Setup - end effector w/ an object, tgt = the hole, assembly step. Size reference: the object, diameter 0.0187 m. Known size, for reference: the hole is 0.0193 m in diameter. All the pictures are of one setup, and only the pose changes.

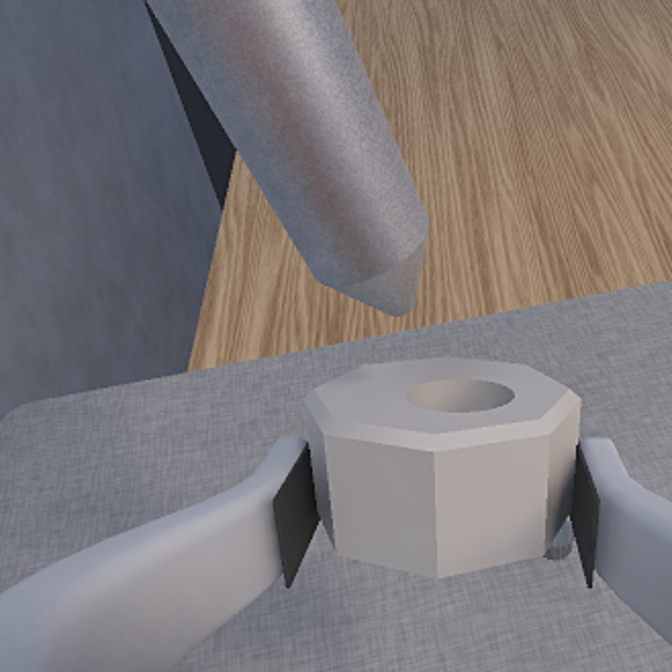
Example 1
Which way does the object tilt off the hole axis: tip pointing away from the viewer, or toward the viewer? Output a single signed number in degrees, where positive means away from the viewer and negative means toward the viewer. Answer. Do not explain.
23

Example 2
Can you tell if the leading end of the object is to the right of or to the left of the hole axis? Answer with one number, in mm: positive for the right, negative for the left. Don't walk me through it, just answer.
-9
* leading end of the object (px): [402, 308]
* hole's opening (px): [460, 394]

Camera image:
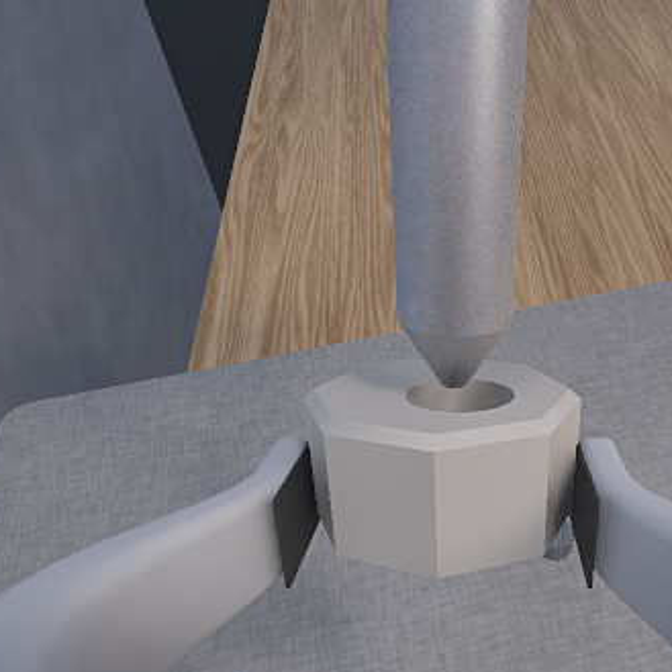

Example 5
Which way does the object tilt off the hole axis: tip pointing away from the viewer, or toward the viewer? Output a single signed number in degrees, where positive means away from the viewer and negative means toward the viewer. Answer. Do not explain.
5

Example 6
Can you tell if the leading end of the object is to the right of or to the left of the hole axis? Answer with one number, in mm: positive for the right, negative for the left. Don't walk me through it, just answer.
-1
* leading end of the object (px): [454, 383]
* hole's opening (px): [460, 394]

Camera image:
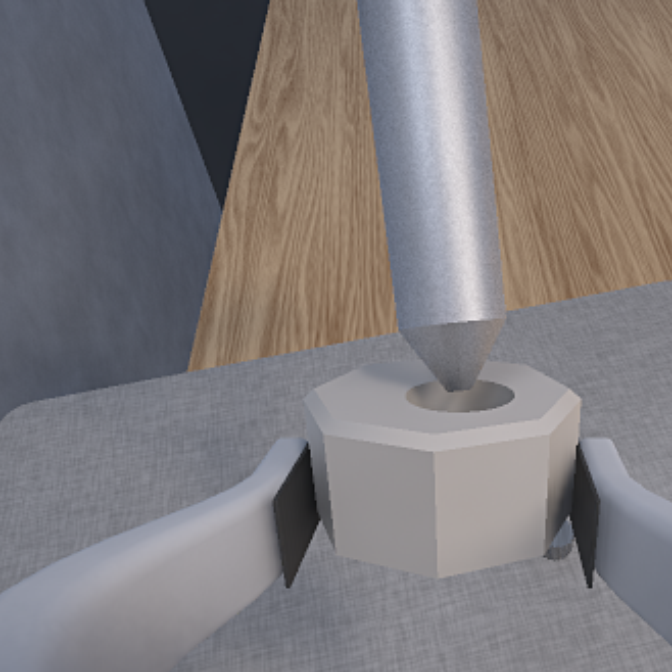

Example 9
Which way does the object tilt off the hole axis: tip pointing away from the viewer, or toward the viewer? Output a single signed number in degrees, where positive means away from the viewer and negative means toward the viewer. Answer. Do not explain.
-14

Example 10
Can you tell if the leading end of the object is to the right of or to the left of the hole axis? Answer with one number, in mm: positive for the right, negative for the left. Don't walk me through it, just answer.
0
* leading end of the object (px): [459, 390]
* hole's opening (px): [460, 394]

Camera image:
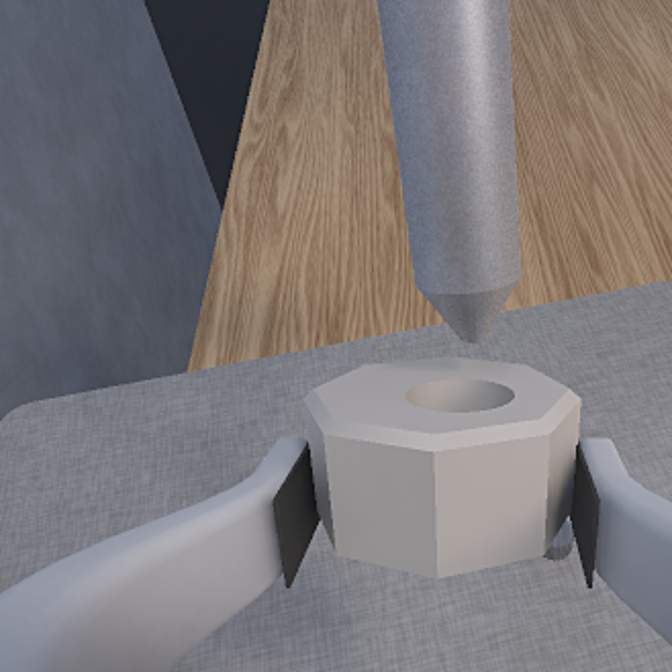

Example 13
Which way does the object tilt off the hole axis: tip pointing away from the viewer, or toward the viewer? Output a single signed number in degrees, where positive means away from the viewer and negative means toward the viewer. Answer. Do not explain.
8

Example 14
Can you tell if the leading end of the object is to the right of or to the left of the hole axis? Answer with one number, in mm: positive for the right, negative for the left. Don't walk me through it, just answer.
3
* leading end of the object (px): [473, 339]
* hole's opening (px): [460, 394]

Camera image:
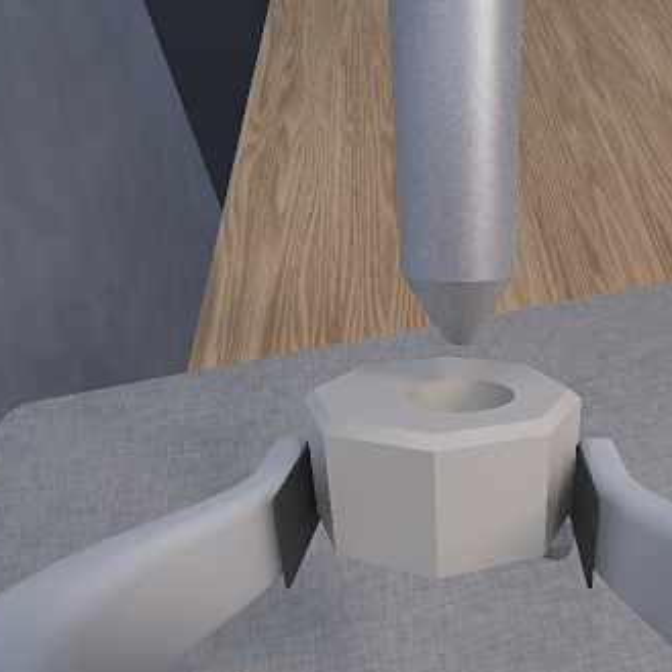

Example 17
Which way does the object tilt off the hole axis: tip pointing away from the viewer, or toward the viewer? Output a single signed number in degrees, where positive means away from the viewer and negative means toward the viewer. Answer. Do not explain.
0

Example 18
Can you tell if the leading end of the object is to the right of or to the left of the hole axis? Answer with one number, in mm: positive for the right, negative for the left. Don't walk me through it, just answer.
0
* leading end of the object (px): [459, 342]
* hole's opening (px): [460, 394]
